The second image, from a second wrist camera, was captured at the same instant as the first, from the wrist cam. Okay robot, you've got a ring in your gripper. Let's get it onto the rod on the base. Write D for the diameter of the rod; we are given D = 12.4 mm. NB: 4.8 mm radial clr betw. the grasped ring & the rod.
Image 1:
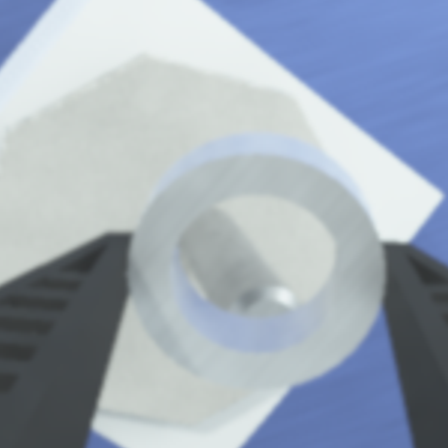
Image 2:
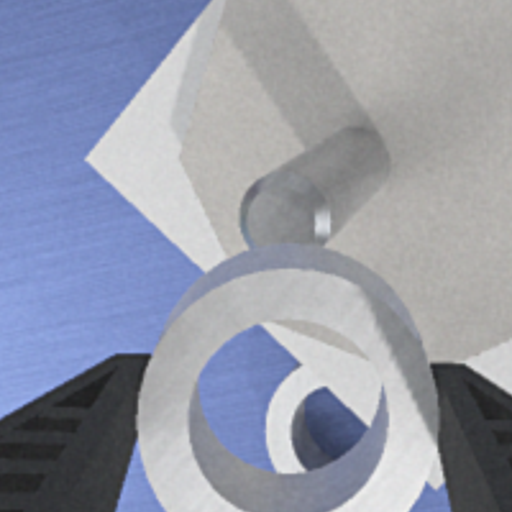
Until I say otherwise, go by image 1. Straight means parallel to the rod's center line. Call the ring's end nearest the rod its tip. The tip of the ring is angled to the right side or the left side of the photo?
It is angled to the right side.
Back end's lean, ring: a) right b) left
b
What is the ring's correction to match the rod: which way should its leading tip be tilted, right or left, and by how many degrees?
Left, 14 degrees
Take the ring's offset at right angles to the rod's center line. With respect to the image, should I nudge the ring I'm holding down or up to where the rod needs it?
down
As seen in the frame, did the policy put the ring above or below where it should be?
Above
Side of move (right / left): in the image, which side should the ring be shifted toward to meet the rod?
Right
